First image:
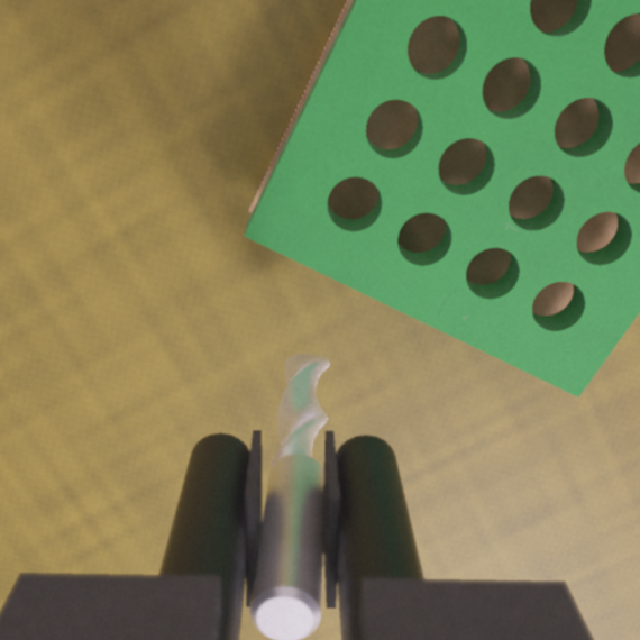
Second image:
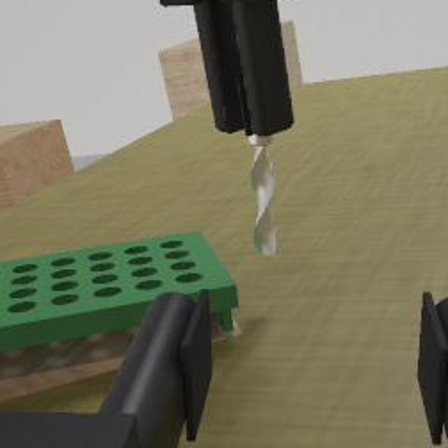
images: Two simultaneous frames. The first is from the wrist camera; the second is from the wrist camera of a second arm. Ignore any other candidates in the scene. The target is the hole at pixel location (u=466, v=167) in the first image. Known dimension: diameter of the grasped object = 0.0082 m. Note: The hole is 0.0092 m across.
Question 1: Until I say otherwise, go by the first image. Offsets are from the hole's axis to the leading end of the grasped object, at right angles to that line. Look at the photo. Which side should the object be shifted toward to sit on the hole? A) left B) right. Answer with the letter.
B

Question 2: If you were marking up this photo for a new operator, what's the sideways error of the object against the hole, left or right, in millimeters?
Left, 34.2 mm

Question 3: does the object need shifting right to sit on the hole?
yes

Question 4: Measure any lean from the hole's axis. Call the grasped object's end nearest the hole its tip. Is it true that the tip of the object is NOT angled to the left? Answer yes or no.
yes

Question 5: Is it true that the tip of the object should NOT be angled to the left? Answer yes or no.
no

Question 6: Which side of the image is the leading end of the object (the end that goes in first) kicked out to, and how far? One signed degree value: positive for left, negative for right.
-2.8°

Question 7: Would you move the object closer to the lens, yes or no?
Yes
